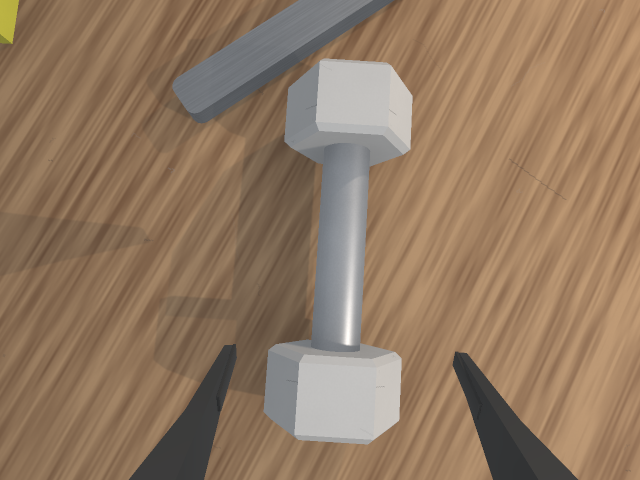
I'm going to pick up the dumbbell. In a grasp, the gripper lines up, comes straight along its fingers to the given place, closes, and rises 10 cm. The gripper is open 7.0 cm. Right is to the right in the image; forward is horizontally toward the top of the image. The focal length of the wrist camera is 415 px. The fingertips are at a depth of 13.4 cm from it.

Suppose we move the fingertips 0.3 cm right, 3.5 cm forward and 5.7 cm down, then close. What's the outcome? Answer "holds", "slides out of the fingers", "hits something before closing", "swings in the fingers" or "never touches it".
never touches it

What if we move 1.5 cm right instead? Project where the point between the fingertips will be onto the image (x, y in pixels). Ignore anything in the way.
(390, 354)

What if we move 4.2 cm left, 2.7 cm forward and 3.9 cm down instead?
(238, 274)

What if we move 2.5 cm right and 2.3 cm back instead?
(424, 427)
